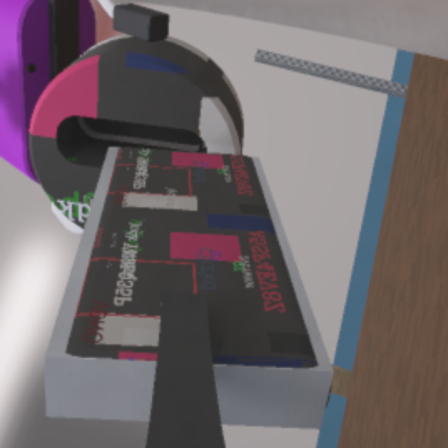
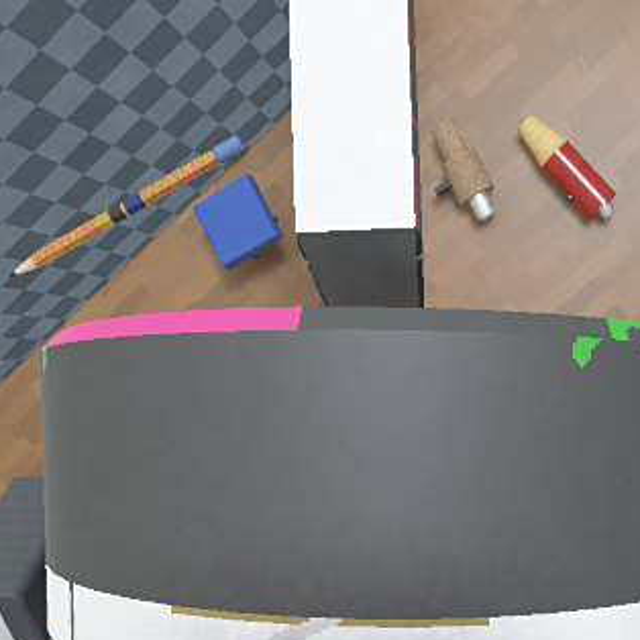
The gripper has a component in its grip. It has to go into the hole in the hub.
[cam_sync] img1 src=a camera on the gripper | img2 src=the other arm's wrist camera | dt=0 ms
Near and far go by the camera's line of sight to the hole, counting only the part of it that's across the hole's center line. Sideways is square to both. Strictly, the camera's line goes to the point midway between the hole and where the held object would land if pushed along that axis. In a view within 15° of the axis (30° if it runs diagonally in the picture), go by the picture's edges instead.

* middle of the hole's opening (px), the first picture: x=130, y=147
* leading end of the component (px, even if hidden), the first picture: x=184, y=170
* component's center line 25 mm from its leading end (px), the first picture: x=184, y=202
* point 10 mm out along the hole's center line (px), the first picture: x=124, y=158
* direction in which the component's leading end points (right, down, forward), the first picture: [-0.01, -0.36, 0.93]
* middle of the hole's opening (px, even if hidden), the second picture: x=350, y=351
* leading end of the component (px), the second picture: x=371, y=297
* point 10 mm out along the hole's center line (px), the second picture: x=350, y=280
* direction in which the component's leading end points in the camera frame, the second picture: [0.03, 1.00, -0.06]
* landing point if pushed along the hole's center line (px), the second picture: x=371, y=364
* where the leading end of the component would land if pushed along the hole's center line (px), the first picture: x=187, y=157
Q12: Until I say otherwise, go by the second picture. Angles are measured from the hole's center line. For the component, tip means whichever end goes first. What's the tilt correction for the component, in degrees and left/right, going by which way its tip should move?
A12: 2° left
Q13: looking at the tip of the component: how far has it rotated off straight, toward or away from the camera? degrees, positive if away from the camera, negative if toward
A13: -9°
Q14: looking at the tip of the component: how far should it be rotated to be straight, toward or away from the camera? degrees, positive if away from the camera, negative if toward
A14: +9°
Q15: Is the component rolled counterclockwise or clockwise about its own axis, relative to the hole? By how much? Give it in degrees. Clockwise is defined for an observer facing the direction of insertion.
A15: 0°
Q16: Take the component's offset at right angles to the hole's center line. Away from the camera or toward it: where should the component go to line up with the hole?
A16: Toward it
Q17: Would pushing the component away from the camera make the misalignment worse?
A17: Yes
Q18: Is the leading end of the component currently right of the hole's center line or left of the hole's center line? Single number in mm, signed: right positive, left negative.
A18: 3.3
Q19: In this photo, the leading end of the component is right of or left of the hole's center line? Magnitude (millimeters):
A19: 3.3 mm right
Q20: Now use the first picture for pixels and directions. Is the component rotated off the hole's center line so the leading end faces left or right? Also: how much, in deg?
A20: 7° left
